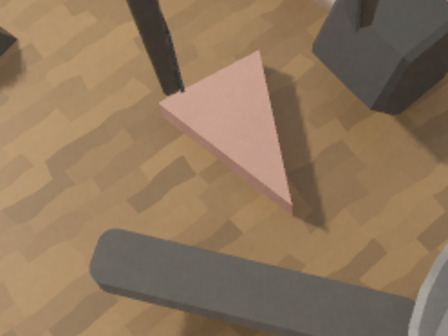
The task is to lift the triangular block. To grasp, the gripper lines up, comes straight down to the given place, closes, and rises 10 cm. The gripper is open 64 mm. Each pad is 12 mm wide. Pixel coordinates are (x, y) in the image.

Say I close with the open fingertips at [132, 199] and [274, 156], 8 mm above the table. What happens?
A finger hits the triangular block on the way in.
